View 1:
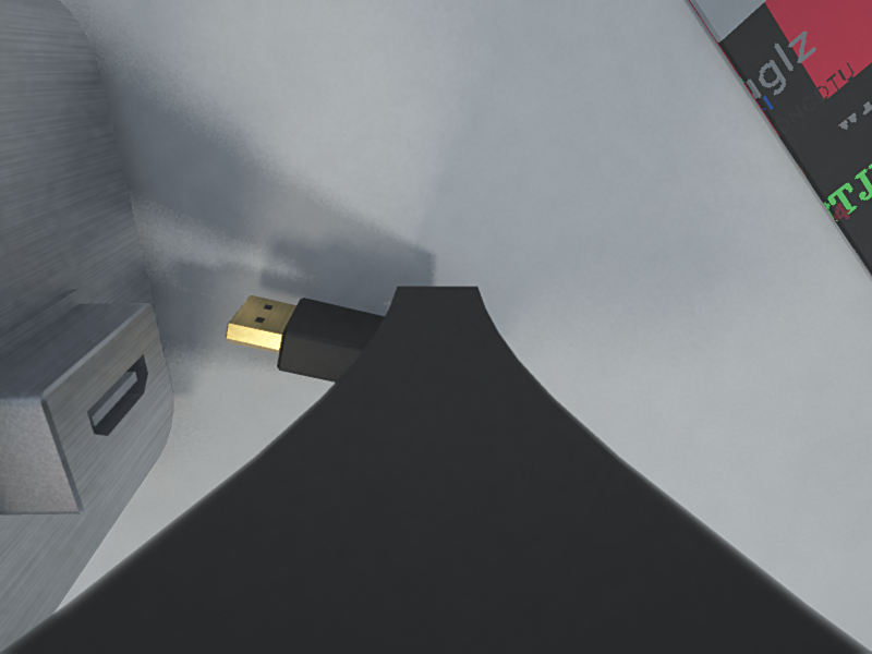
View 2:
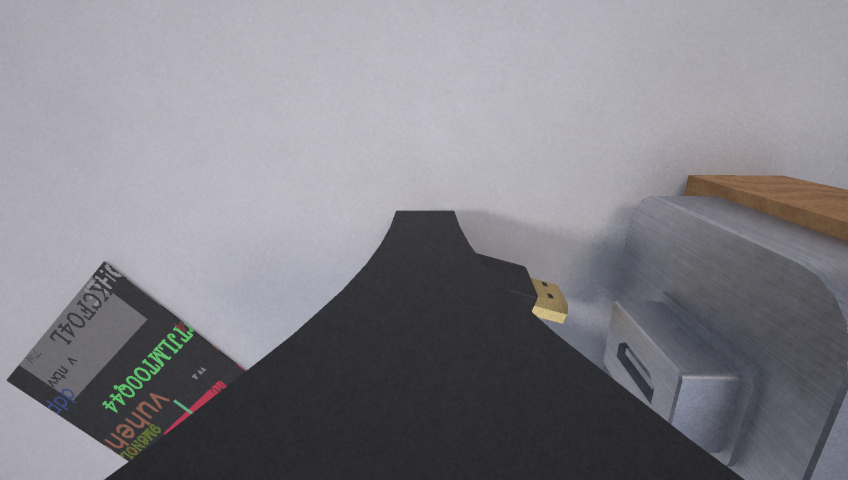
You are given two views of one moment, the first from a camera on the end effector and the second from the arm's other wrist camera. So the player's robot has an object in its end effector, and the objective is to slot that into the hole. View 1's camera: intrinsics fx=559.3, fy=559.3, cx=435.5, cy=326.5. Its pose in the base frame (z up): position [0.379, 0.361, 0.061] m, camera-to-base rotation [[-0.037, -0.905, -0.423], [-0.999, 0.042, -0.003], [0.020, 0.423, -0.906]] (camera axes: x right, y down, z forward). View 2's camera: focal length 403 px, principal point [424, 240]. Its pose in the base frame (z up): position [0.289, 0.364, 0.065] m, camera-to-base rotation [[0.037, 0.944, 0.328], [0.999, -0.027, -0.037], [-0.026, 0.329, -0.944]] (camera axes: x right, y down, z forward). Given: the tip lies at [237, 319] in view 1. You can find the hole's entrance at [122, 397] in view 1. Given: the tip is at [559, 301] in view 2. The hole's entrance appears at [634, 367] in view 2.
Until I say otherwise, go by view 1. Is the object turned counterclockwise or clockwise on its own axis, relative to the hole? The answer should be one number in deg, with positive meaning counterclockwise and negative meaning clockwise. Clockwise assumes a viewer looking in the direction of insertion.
-3
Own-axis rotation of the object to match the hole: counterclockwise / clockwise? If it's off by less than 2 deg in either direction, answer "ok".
counterclockwise
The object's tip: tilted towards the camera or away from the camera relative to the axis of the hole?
towards
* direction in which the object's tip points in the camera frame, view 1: [-0.96, -0.23, -0.14]
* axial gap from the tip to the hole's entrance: 7 mm
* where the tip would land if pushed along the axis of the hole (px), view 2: [587, 301]
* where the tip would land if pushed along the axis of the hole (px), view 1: [196, 319]
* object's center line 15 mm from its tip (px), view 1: [322, 338]
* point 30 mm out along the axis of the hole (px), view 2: [481, 365]
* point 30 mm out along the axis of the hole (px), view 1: [351, 394]
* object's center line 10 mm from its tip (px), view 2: [523, 291]
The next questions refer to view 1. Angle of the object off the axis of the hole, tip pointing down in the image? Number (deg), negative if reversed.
-13
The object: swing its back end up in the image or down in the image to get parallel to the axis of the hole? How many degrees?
13 deg up
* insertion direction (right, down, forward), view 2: [1.00, 0.01, -0.02]
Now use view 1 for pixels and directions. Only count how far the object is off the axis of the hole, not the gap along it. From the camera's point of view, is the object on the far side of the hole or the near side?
The far side
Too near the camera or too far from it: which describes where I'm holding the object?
Too far from it.
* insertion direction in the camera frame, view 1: [-1.00, 0.01, -0.02]
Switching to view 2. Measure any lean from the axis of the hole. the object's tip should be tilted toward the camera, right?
yes
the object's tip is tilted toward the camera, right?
no
